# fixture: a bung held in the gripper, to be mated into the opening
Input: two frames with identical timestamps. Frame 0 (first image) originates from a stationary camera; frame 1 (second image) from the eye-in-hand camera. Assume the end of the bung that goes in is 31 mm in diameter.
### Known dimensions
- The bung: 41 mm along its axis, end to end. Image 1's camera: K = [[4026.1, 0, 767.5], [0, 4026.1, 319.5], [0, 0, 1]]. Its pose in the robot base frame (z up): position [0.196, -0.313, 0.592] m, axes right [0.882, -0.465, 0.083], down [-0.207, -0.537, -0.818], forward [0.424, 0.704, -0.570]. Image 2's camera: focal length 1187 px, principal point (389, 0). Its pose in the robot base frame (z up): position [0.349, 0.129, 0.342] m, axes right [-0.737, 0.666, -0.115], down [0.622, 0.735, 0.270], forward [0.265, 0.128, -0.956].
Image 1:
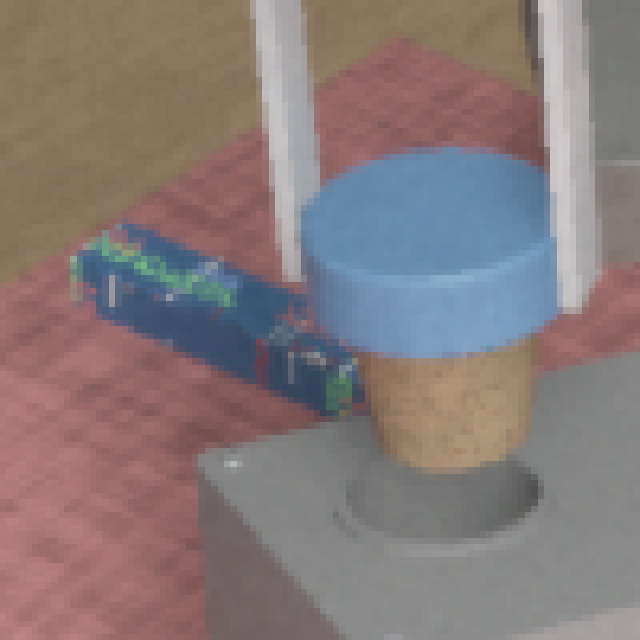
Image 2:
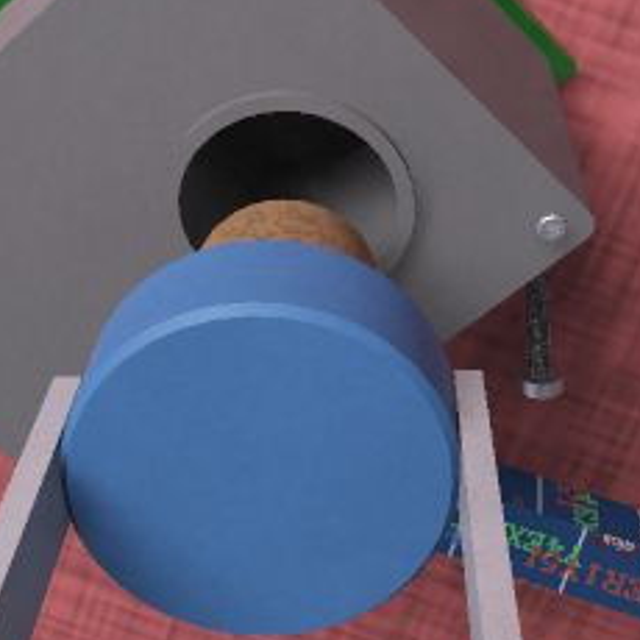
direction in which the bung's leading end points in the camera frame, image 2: [-0.01, -0.30, 0.95]

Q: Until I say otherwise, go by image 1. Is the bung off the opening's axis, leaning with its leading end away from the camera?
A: yes

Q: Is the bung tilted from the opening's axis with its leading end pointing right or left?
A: right

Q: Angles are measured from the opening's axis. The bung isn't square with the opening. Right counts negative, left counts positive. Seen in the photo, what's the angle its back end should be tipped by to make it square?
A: -3°
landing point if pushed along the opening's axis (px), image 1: (454, 474)
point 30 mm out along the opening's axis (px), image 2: (268, 343)
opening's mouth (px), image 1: (443, 492)
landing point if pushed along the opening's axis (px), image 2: (291, 245)
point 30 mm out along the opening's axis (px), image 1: (438, 329)
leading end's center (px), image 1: (453, 427)
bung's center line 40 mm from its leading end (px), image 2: (261, 477)
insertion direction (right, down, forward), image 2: [0.00, -0.39, 0.92]
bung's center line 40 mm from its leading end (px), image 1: (434, 216)

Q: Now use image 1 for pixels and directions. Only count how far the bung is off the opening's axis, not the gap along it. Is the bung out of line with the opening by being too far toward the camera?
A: No

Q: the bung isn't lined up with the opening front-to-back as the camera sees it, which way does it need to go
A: forward, toward the camera
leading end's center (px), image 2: (286, 282)
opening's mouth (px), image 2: (288, 208)
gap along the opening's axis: 9 mm

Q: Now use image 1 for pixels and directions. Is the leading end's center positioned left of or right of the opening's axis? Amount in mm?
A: right, 2 mm

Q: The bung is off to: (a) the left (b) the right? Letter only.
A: b
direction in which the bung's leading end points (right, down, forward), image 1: [0.03, 0.85, 0.52]
